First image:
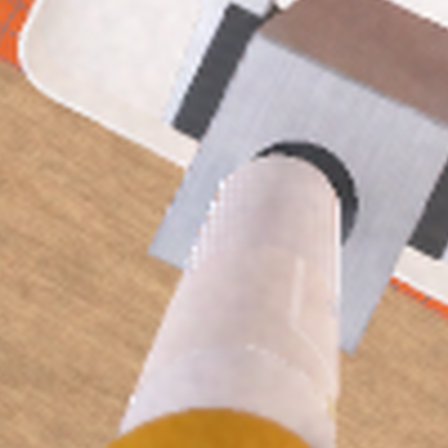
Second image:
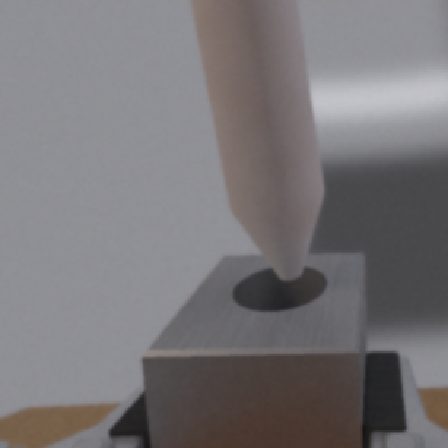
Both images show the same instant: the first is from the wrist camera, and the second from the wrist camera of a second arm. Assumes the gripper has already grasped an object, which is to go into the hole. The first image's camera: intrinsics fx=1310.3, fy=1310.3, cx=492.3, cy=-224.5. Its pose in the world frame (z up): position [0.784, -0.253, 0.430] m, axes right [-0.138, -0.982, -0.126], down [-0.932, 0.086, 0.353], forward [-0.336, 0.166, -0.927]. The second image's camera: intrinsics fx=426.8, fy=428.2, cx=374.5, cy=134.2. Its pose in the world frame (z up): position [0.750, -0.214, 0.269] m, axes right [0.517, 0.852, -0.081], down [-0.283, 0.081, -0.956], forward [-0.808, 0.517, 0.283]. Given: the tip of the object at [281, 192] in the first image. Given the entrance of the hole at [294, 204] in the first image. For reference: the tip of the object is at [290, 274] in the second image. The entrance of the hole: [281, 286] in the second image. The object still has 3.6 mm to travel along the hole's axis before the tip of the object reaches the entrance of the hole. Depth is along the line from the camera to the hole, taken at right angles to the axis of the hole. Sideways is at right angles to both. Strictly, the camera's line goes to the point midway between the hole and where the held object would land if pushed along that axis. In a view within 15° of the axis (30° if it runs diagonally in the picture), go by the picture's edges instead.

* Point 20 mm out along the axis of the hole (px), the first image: [273, 242]
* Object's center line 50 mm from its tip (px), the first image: [258, 298]
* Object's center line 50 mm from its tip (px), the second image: [251, 33]
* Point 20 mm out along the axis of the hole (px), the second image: [276, 197]
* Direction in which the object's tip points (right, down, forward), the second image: [0.11, 0.97, 0.20]
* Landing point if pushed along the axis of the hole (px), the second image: [291, 290]
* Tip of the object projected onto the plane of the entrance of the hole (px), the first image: [284, 186]
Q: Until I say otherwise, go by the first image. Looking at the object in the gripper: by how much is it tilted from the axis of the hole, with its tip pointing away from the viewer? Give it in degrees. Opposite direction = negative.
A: 3
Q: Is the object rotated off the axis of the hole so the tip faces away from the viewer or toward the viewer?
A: Away
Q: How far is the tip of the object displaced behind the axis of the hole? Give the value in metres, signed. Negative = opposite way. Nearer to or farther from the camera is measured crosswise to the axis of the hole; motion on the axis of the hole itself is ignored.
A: -0.0017
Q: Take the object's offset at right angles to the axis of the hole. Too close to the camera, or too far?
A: Too close.
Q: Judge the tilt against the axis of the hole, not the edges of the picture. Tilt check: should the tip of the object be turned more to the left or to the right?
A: right
